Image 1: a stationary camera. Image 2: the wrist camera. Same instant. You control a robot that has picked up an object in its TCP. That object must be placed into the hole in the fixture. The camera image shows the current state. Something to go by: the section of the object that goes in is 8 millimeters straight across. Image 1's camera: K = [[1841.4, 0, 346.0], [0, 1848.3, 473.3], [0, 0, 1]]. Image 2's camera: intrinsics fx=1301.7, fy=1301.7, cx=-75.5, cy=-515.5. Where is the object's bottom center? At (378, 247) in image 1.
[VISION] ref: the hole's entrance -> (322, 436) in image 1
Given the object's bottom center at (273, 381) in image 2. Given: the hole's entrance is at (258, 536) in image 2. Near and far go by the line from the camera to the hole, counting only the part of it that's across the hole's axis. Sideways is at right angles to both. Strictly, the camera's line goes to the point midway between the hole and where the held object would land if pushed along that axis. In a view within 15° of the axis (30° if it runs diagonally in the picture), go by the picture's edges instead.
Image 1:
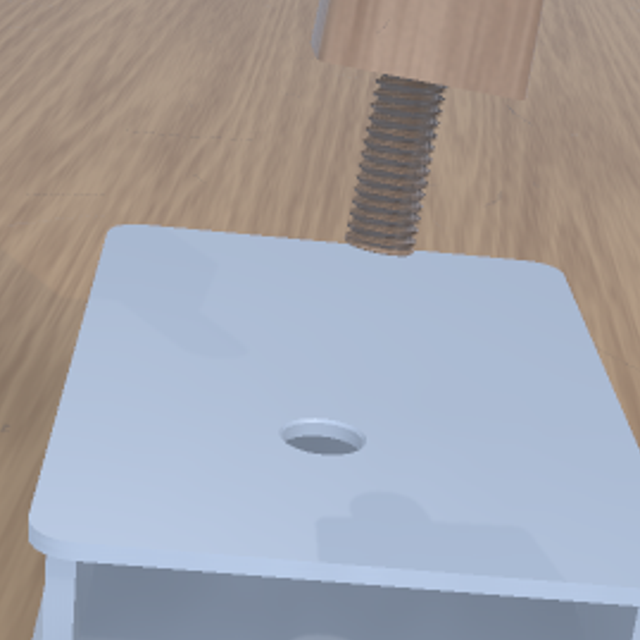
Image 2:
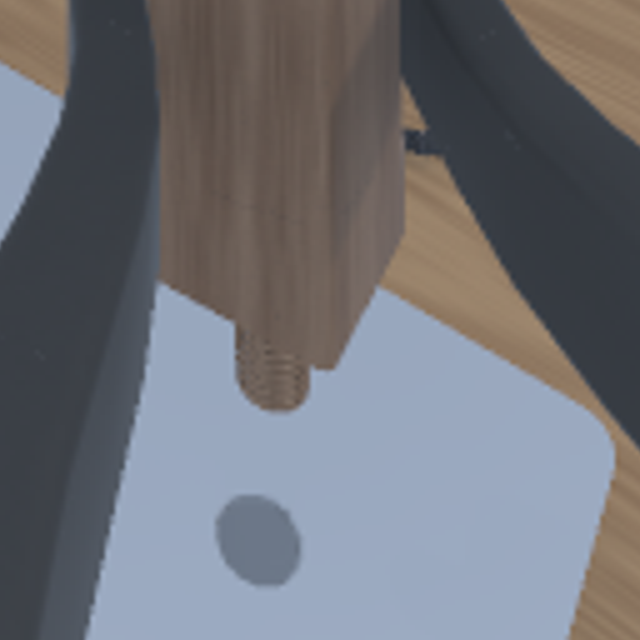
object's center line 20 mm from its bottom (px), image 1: (415, 61)
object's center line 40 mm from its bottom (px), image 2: (272, 82)
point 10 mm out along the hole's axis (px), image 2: (264, 485)
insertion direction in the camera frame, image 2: [0.04, 0.91, 0.42]
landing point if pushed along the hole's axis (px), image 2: (259, 497)
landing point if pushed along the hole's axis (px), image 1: (356, 433)
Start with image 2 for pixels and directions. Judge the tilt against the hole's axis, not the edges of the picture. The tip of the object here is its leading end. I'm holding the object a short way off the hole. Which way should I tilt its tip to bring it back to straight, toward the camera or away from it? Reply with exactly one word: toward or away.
away
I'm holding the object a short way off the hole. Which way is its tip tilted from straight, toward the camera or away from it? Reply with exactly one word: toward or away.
toward
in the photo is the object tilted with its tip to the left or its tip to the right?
right
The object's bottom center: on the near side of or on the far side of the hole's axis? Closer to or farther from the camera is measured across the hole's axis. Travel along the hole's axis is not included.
far side
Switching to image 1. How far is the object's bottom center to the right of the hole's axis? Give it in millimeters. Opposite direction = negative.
+3.7
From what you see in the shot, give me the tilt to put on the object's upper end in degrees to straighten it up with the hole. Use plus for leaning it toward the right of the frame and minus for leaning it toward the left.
-4°
